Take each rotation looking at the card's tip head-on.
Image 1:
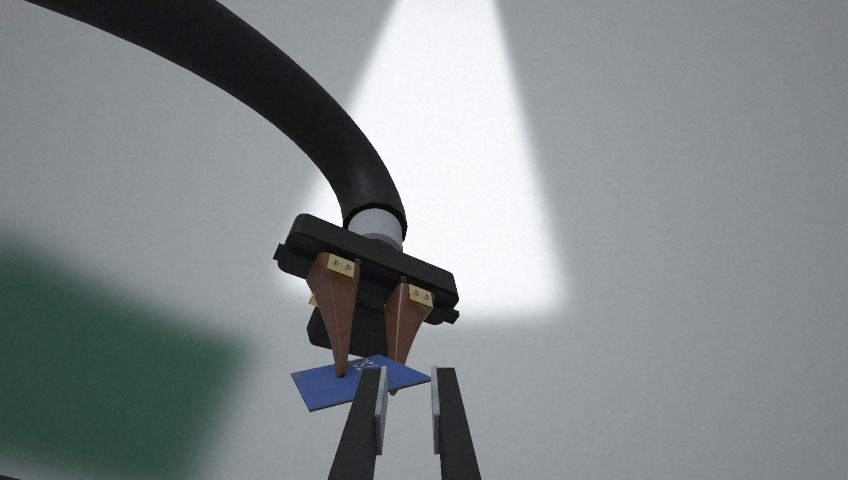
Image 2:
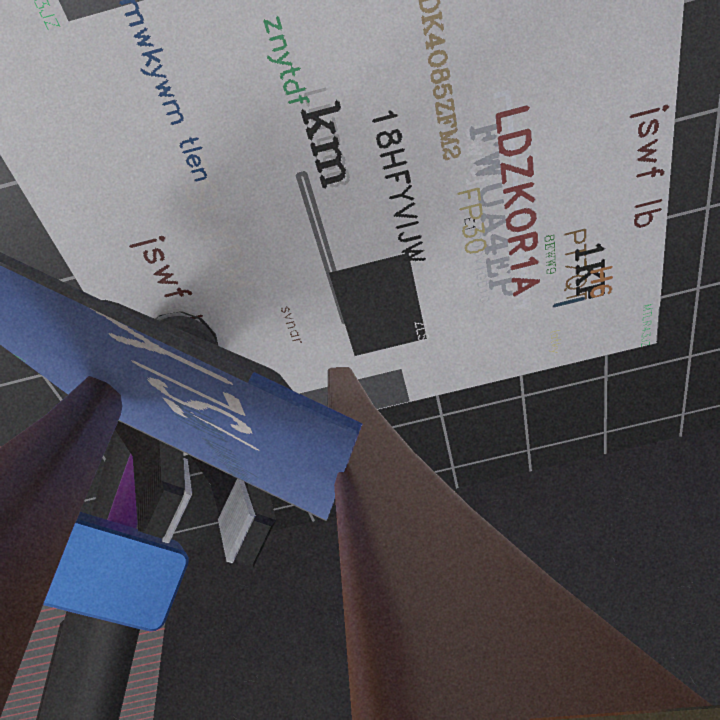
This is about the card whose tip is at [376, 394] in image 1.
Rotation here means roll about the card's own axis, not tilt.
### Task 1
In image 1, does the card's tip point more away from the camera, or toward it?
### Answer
toward
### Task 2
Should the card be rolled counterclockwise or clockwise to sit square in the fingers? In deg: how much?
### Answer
clockwise, 27.6 degrees
